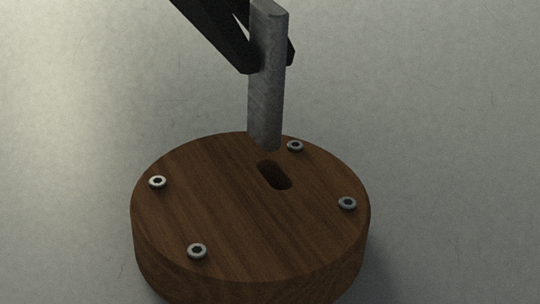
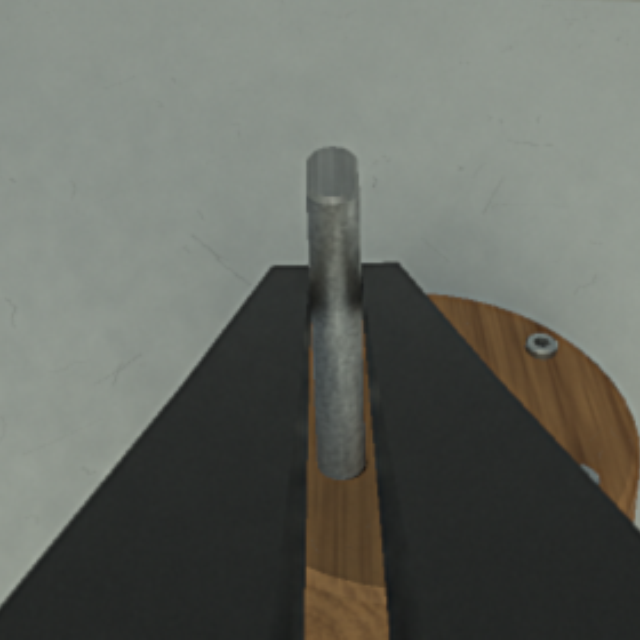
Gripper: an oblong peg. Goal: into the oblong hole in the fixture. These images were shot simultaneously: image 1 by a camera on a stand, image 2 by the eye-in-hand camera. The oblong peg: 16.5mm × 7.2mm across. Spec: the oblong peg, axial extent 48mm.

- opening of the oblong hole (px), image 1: [274, 174]
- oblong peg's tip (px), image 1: [263, 139]
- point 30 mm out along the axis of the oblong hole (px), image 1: [279, 96]
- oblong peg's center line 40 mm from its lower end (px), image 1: [268, 29]
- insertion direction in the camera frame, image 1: [-0.04, 0.81, 0.58]
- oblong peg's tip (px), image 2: [340, 444]
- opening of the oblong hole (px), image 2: [343, 441]
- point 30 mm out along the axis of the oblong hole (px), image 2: [339, 289]
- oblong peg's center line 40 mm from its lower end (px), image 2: [333, 219]
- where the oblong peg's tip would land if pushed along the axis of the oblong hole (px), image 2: [341, 484]
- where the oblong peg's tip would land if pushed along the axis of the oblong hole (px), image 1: [262, 158]
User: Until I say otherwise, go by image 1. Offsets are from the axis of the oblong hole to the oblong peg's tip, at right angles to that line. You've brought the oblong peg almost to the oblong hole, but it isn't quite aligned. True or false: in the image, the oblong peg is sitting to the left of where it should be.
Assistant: True
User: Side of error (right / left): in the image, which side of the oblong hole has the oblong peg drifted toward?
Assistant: Left
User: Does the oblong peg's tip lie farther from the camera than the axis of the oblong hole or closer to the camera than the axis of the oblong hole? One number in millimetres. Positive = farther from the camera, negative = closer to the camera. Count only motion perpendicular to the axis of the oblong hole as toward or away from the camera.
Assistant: 8.6
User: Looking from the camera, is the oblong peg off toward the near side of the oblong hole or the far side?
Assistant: Far side
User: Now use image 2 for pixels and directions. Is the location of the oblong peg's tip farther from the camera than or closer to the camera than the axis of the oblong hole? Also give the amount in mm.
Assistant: closer, 9.6 mm
